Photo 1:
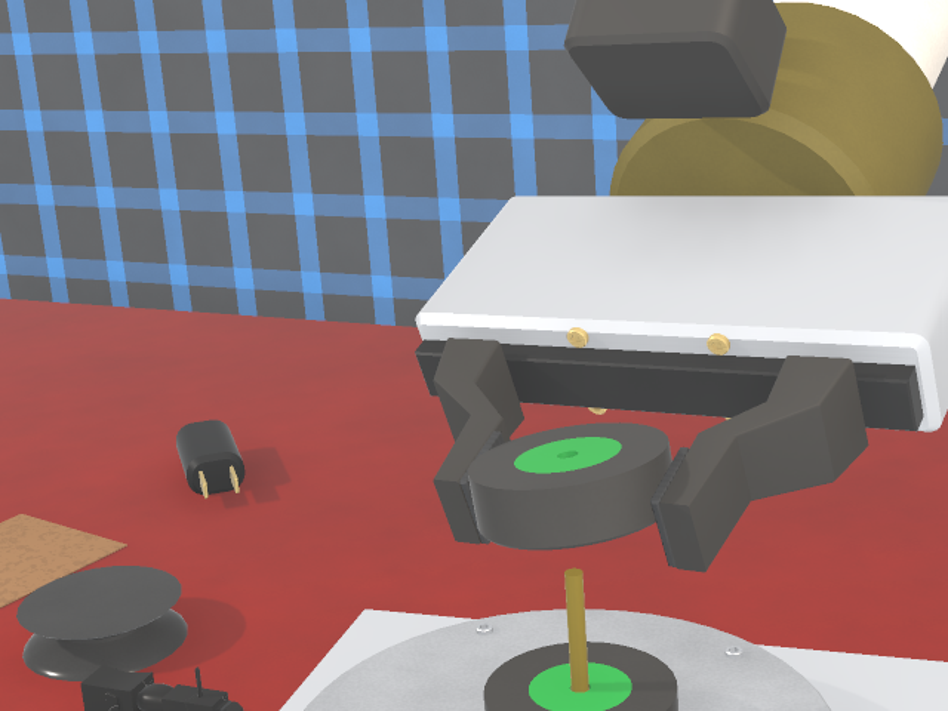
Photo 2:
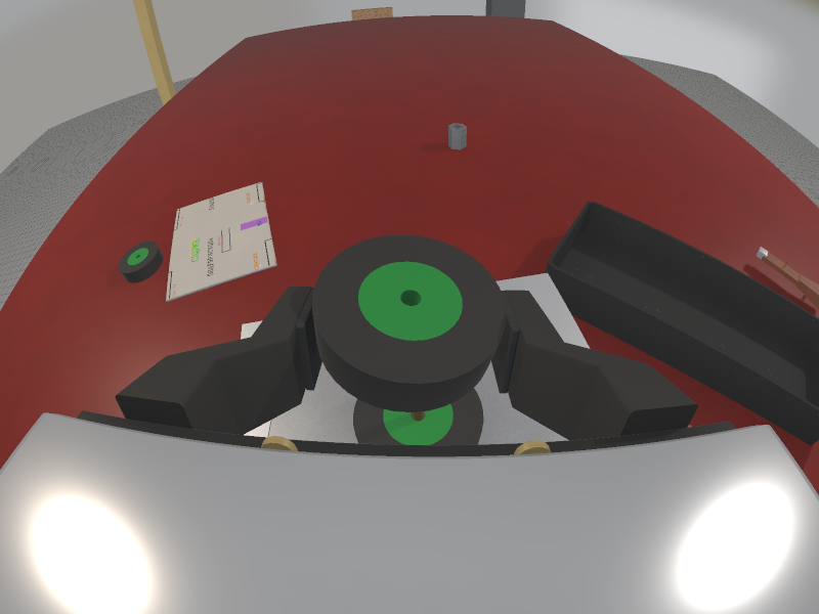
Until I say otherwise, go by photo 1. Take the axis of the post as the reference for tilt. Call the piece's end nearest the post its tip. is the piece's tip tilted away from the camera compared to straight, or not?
no
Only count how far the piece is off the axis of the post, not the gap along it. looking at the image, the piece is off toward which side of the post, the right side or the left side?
the right side
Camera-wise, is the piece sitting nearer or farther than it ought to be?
nearer
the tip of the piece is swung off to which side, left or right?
right
